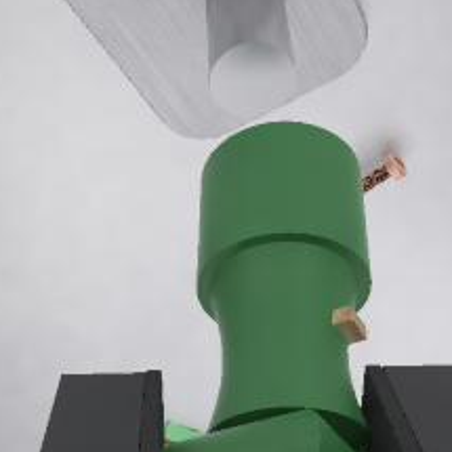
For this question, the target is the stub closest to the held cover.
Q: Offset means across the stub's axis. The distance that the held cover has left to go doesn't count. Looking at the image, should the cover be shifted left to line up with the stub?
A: Yes
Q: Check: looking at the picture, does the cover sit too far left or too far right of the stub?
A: Too far right
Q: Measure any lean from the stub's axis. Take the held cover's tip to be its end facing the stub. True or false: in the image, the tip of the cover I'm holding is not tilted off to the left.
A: True
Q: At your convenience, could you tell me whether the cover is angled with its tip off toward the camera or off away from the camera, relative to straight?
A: Toward
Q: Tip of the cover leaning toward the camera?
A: Yes
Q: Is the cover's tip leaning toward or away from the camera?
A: It's leaning toward the camera.
